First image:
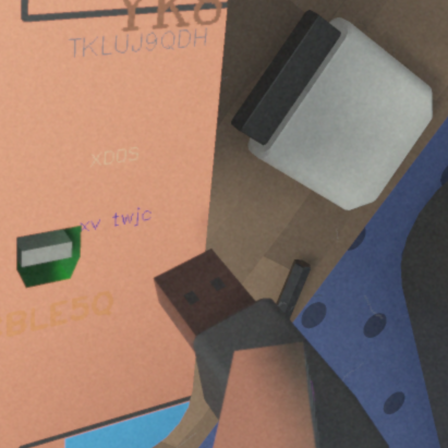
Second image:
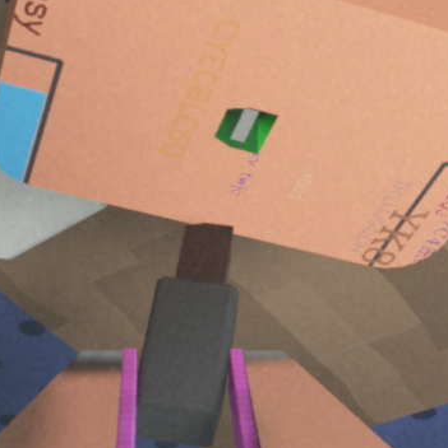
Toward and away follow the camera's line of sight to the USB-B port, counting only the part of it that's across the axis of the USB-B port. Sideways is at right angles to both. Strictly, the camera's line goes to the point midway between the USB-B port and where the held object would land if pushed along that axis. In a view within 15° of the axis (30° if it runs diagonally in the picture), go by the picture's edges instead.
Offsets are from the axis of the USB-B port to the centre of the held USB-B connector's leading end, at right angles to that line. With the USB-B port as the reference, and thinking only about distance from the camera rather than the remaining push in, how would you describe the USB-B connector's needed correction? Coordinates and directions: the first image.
Closer to the camera
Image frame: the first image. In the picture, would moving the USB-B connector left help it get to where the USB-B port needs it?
Yes
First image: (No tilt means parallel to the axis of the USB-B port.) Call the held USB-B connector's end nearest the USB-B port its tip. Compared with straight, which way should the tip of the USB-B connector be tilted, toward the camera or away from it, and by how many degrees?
Away from the camera, 7°
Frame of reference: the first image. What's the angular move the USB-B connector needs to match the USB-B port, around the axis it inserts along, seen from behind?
17 degrees clockwise
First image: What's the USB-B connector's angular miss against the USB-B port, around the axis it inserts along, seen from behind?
17 degrees counterclockwise
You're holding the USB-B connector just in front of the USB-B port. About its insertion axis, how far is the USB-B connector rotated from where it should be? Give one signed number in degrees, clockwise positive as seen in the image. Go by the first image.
-17°
